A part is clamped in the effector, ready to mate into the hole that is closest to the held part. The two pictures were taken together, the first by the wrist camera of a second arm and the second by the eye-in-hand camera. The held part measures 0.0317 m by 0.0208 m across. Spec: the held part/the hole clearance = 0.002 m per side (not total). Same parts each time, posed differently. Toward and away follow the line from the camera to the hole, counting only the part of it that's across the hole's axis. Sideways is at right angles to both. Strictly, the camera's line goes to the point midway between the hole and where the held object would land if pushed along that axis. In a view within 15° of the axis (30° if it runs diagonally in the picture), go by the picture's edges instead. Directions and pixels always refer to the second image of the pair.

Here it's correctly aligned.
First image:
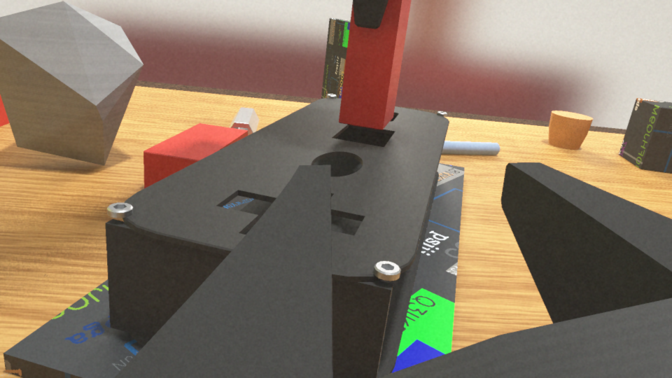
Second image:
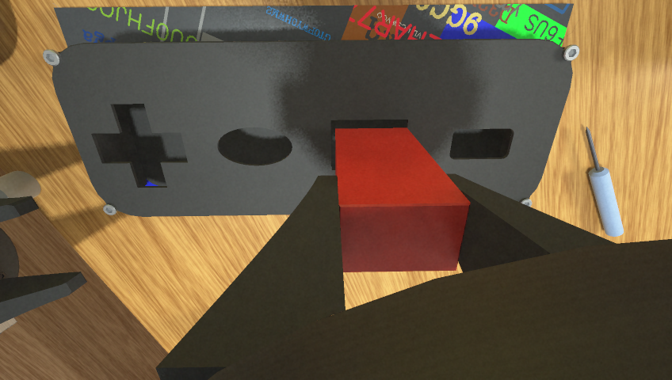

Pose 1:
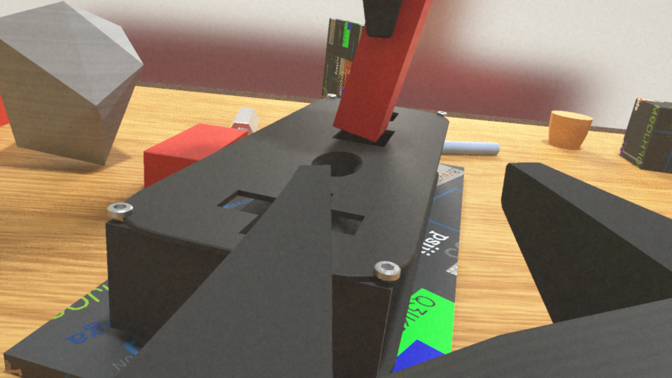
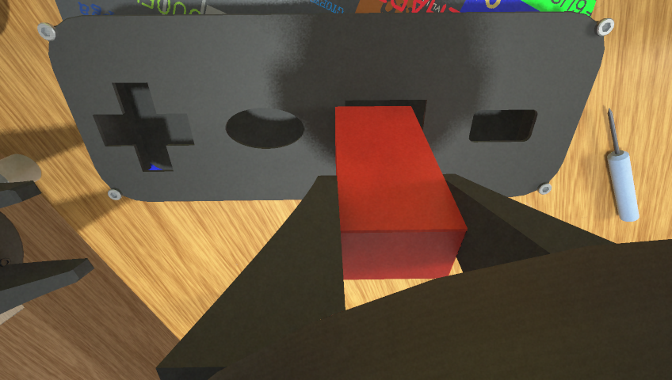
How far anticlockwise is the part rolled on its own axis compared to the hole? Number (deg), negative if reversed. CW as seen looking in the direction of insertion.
0
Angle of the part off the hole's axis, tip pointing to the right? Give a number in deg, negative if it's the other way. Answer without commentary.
5
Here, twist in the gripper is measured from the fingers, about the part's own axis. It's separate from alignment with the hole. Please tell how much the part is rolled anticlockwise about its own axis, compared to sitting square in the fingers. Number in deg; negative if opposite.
0
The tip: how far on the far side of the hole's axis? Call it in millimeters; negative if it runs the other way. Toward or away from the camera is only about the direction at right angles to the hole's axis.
-4.0

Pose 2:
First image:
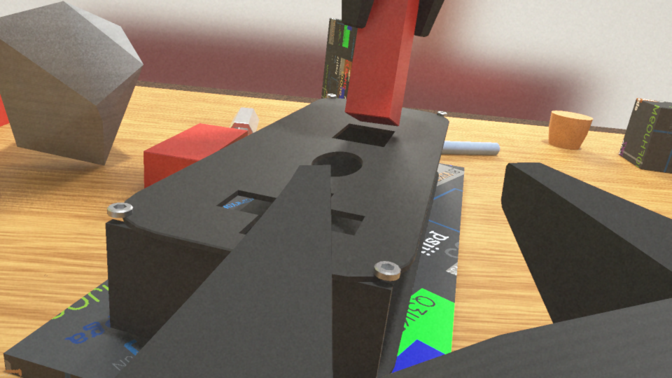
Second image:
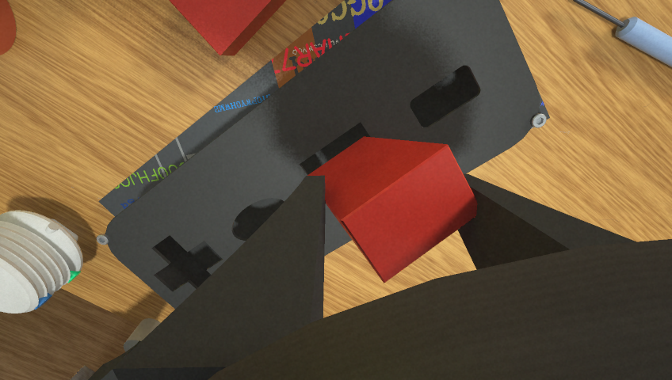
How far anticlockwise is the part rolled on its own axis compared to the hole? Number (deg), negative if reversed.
-3
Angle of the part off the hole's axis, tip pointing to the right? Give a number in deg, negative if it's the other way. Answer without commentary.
-14
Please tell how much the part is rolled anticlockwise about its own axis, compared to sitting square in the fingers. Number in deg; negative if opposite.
33
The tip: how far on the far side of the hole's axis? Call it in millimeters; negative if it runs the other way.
2.4

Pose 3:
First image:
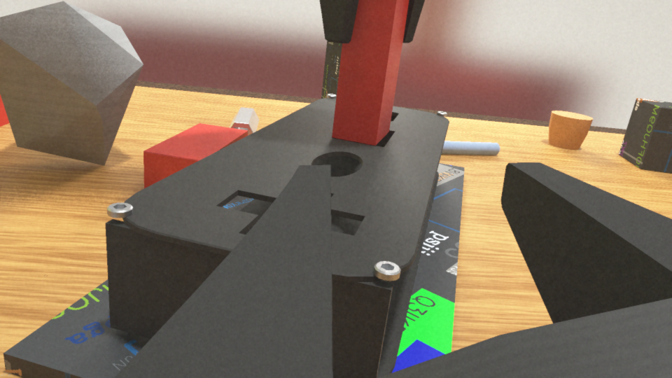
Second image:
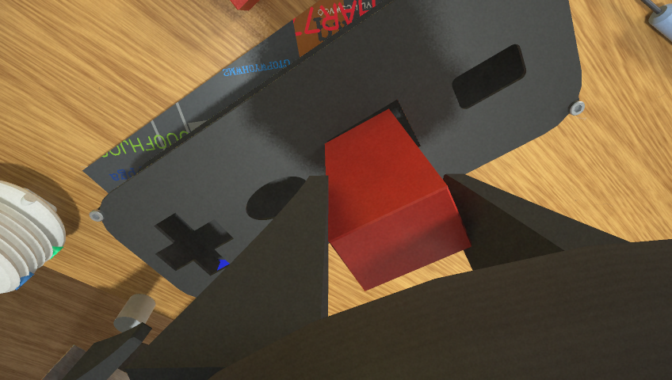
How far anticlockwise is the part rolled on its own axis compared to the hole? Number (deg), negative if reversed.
-2
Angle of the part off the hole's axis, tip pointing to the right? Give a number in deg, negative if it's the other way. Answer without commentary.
0
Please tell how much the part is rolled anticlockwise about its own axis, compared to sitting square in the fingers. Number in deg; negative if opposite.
29
